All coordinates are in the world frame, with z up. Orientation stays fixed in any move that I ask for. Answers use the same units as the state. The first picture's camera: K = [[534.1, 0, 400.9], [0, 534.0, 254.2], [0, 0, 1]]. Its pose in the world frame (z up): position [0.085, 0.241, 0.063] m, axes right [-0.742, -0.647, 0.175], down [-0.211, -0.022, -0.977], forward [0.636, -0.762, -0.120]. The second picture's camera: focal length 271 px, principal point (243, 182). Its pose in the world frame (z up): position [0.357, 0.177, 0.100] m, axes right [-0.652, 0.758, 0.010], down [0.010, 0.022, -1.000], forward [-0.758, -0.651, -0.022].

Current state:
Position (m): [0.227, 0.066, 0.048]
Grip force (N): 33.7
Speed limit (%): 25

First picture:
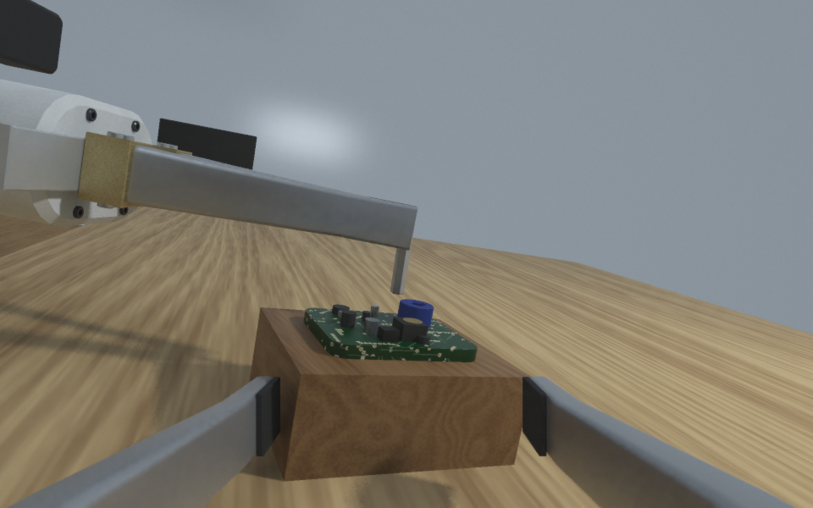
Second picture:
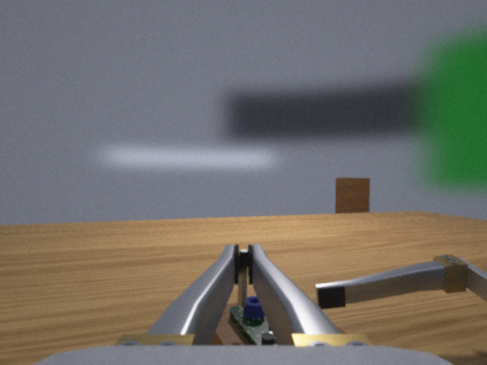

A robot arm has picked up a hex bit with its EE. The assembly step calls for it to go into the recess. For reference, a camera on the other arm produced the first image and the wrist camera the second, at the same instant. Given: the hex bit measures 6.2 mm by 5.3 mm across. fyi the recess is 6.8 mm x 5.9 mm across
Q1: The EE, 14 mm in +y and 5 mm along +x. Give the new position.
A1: [0.232, 0.080, 0.048]
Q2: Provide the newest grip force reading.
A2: 33.7 N
